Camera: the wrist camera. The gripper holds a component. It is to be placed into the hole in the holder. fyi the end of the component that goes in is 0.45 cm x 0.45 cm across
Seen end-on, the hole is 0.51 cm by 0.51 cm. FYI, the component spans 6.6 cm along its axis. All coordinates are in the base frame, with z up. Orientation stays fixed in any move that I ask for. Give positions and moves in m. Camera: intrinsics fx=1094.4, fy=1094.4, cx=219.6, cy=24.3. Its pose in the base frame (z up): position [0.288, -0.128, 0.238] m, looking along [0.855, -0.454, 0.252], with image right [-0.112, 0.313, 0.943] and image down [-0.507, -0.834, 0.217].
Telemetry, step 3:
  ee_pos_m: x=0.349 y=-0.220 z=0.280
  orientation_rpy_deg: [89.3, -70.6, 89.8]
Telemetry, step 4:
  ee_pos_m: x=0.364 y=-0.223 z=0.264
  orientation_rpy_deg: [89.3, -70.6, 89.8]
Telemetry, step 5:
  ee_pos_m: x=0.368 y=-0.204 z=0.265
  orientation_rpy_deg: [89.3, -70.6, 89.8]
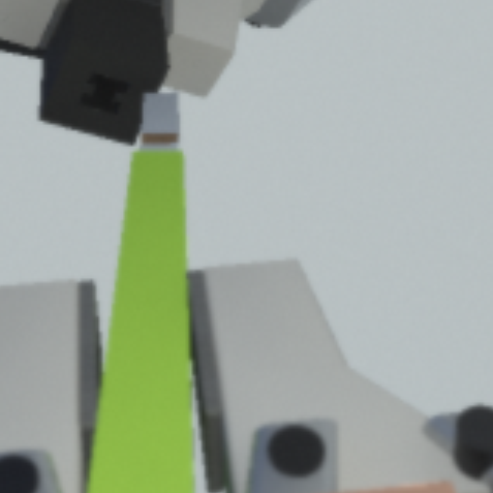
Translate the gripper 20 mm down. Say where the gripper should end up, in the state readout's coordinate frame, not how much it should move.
x=0.368 y=-0.204 z=0.245
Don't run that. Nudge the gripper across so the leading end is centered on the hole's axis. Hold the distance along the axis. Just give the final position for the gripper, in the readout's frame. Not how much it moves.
x=0.368 y=-0.205 z=0.257
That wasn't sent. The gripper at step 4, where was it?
x=0.364 y=-0.223 z=0.264
